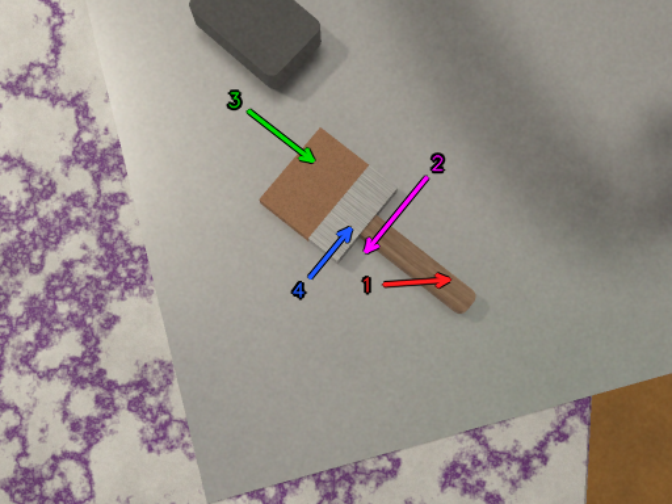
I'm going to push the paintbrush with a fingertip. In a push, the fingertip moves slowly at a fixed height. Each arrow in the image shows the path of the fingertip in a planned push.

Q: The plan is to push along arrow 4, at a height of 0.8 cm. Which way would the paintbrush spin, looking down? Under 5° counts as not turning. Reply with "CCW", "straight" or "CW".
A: straight
